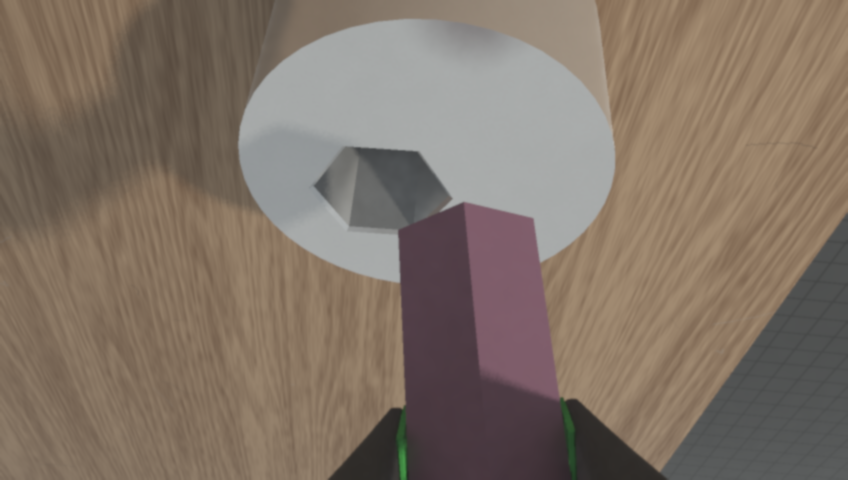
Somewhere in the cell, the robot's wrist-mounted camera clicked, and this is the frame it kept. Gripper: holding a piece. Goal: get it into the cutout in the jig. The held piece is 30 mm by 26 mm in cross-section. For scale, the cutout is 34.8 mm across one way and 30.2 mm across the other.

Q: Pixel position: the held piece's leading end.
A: (467, 244)
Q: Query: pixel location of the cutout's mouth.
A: (380, 193)
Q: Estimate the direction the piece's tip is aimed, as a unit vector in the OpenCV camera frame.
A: [-0.05, -0.85, 0.53]
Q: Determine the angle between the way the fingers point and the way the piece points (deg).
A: 50°
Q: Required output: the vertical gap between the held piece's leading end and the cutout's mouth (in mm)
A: 40.1 mm
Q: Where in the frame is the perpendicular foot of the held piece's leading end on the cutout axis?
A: (365, 324)
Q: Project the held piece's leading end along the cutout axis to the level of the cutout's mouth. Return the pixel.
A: (471, 108)
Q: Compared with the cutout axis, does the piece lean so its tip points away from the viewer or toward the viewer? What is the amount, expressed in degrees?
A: toward, 7°
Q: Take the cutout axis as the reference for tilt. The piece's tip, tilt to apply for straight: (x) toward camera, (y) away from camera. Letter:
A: y
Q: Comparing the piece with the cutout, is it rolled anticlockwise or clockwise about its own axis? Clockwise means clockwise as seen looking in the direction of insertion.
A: clockwise
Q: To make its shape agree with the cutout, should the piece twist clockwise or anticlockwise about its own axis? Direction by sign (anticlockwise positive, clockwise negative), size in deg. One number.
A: 23
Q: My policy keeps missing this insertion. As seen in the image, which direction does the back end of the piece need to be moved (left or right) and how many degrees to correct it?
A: Left, 6 degrees
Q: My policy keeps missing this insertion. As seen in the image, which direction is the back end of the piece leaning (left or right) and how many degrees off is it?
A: Right, 6 degrees
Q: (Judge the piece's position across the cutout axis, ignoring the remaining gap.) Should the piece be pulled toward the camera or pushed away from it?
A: pushed
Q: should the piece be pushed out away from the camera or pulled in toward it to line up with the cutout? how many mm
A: pushed out away from the camera, 31.1 mm
